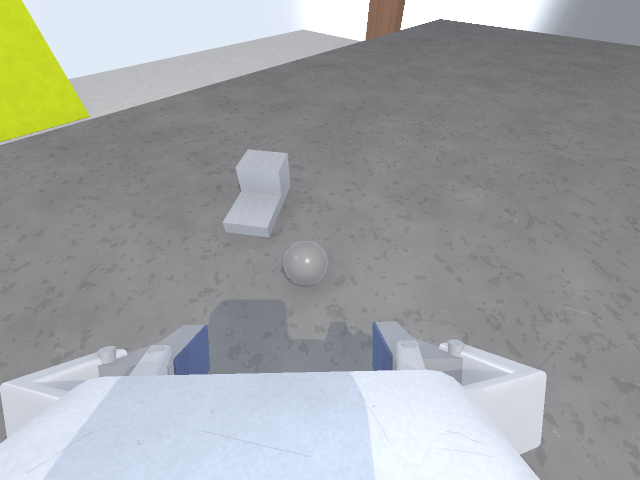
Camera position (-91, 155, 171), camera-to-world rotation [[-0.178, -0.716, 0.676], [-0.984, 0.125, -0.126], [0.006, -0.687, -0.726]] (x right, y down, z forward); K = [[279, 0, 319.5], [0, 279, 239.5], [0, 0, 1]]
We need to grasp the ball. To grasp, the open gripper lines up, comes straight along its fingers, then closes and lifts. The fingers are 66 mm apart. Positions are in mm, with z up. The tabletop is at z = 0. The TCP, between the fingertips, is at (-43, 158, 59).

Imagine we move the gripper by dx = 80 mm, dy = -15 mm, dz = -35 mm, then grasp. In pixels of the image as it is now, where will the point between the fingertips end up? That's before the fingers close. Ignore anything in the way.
(303, 251)

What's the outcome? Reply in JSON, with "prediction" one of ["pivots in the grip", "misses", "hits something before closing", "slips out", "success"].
{"prediction": "success"}
